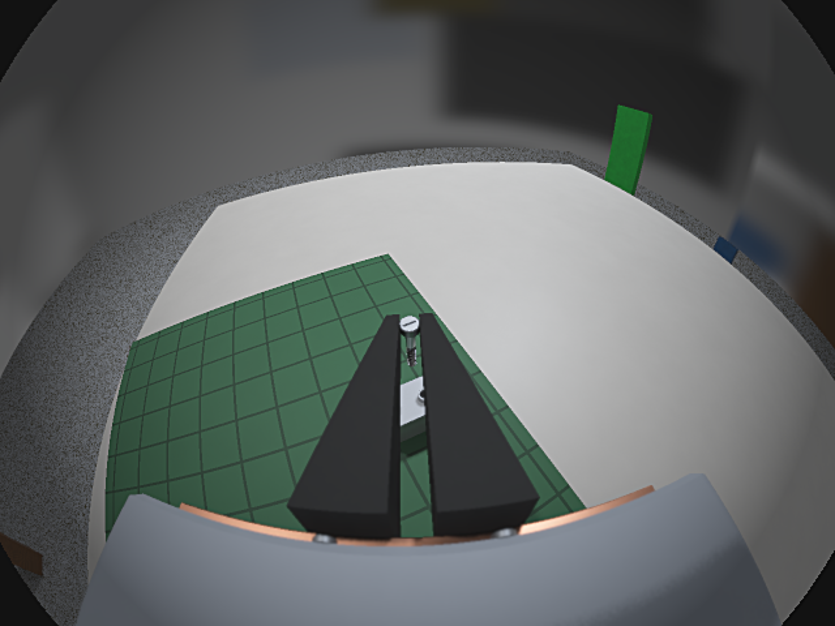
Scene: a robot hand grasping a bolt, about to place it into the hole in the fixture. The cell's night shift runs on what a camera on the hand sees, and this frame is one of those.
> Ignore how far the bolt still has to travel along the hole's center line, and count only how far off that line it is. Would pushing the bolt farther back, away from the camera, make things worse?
Yes
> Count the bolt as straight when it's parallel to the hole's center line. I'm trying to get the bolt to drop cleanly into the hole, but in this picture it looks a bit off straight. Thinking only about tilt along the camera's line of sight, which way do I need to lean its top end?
Away from the camera
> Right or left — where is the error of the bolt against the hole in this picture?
Left
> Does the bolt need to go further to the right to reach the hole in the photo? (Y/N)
Y
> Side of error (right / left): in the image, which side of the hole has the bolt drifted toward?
Left
